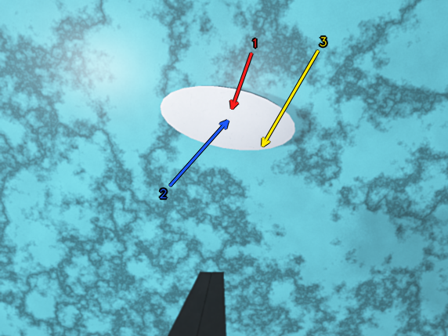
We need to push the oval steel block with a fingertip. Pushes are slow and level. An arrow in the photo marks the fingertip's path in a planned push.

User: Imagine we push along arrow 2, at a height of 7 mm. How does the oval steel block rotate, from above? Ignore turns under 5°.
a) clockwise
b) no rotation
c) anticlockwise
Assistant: b
